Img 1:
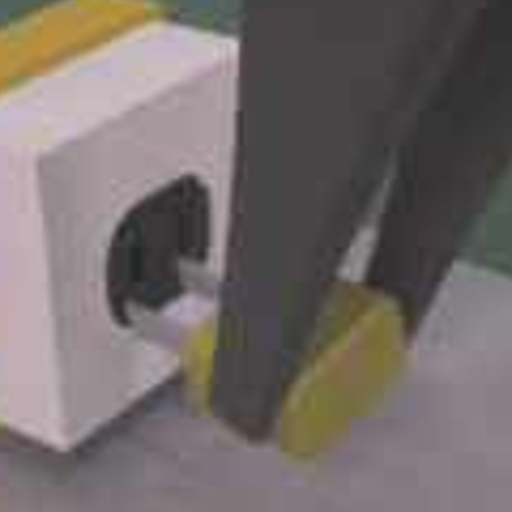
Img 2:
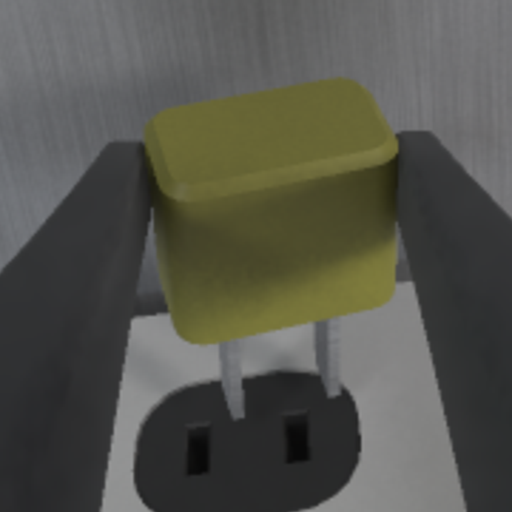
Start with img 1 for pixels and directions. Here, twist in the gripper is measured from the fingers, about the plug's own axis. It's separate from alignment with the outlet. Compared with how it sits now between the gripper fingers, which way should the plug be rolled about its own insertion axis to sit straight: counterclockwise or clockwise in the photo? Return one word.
clockwise
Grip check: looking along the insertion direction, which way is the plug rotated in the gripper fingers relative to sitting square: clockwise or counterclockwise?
Counterclockwise
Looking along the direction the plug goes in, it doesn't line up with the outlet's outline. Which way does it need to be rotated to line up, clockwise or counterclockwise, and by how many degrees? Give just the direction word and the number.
clockwise 13
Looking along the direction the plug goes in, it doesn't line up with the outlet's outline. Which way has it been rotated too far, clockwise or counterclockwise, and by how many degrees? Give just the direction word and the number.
counterclockwise 13
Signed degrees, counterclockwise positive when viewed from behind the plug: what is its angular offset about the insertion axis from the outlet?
+13
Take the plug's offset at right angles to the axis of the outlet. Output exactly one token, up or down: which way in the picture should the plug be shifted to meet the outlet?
up
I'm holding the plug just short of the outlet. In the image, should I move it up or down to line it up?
up
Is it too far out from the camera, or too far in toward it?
Too far in toward the camera, 1 mm.
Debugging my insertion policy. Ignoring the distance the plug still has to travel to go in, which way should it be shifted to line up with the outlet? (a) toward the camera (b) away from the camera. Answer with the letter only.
b
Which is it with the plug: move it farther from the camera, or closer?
Move it farther from the camera, 1 mm.
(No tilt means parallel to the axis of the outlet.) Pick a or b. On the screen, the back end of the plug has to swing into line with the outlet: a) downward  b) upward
b
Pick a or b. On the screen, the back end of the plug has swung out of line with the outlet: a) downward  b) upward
a
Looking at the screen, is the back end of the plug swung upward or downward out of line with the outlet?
downward
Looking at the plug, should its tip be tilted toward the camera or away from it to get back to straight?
toward
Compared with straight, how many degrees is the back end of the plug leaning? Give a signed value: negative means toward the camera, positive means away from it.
-6°
